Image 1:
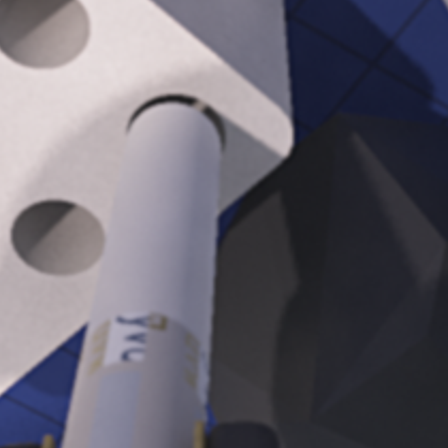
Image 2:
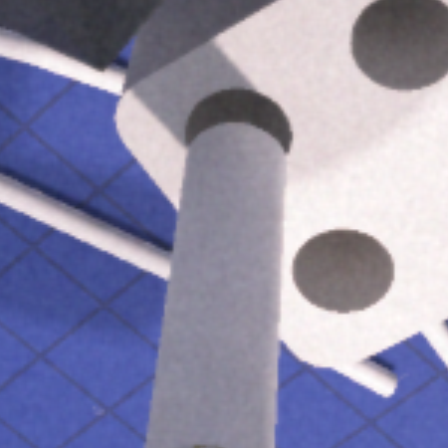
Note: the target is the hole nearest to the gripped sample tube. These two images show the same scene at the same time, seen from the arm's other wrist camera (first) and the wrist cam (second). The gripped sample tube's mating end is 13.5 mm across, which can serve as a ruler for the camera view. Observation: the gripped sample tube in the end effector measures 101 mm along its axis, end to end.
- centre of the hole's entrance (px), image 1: (176, 135)
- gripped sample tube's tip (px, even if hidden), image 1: (173, 143)
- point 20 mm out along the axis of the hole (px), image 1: (170, 228)
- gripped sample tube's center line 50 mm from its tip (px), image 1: (144, 368)
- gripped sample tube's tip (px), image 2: (236, 157)
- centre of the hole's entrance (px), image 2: (238, 135)
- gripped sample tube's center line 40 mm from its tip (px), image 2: (213, 405)
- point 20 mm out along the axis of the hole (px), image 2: (230, 221)
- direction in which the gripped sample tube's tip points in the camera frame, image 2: [0.08, -0.55, 0.83]
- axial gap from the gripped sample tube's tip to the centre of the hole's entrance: 3.6 mm
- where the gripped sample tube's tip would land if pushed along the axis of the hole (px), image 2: (238, 143)
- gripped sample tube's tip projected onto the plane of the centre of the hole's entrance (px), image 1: (174, 128)
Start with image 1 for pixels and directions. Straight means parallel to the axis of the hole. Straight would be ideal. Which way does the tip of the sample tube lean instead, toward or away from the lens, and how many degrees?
Away from the lens, 9°
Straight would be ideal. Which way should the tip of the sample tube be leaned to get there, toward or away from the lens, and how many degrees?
Toward the lens, 9°
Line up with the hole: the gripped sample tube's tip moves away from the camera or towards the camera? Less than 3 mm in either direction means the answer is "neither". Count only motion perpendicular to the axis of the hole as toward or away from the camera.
neither
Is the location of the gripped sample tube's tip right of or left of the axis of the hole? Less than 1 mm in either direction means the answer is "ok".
ok
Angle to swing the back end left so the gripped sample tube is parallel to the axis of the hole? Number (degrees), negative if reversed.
-2
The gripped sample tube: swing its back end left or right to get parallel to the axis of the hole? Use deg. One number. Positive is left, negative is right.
-2
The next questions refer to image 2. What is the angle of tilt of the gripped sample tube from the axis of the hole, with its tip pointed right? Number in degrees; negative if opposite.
0
